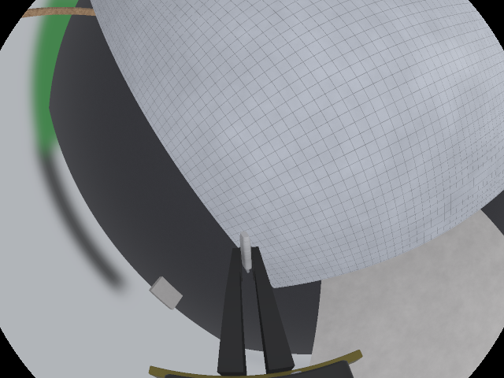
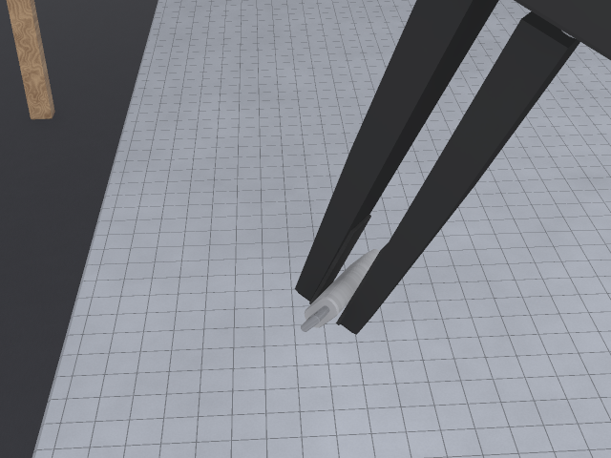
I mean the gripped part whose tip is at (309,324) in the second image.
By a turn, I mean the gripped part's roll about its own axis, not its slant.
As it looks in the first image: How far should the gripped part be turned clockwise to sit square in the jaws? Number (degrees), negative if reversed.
18
